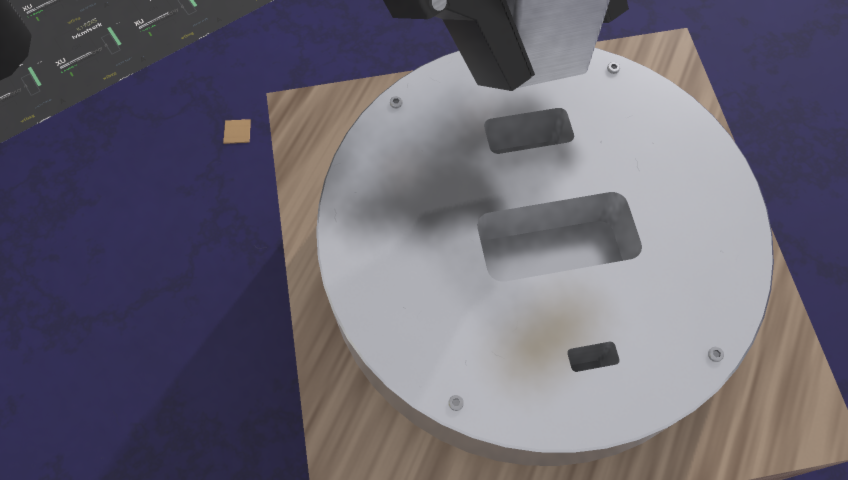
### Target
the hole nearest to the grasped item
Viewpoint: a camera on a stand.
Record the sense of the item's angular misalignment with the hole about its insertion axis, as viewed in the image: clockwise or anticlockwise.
anticlockwise
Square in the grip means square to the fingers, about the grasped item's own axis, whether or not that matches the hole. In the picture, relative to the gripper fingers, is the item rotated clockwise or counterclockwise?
It's rotated clockwise.
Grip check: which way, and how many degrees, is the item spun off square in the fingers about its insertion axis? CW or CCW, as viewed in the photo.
CW 25.3°
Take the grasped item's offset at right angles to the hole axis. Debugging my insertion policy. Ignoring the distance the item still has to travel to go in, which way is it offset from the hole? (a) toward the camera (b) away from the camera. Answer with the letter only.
b
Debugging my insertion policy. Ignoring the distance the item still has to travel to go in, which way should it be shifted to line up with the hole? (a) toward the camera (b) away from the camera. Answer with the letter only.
a
